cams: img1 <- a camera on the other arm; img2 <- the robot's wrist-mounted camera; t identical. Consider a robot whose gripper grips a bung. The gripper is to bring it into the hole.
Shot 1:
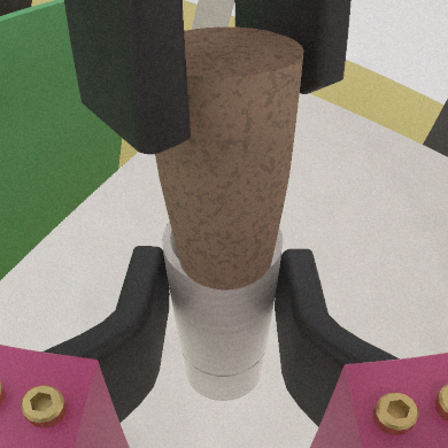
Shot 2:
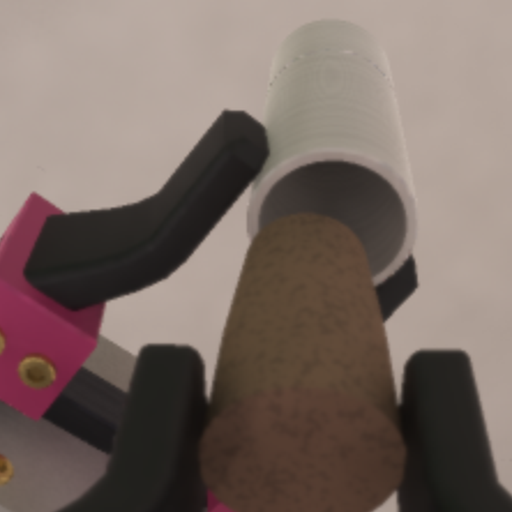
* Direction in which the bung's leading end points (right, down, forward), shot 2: [0.03, -0.49, 0.87]
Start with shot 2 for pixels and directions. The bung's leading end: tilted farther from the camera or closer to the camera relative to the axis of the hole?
Farther
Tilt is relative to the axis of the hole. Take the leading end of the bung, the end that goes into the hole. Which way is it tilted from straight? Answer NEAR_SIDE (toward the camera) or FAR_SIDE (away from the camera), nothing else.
FAR_SIDE
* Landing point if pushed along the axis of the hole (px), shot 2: [306, 259]
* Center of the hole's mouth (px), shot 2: [332, 227]
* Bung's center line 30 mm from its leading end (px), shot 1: [222, 84]
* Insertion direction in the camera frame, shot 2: [0.04, -0.52, 0.85]
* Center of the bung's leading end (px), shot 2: [306, 266]
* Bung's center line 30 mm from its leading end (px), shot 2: [302, 429]
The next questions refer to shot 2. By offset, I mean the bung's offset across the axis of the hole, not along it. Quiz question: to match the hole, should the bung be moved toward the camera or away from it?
Toward it
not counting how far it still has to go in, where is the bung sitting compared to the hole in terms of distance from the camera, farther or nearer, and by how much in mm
farther, 5 mm
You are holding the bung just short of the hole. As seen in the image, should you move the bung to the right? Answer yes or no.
Yes
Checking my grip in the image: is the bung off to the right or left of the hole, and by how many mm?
Left, 3 mm
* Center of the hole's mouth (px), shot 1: [222, 235]
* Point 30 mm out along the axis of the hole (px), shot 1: [221, 80]
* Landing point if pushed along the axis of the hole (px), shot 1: [225, 260]
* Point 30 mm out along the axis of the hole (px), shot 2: [333, 389]
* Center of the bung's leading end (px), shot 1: [225, 253]
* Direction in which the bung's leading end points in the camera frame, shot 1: [0.03, 0.82, 0.57]
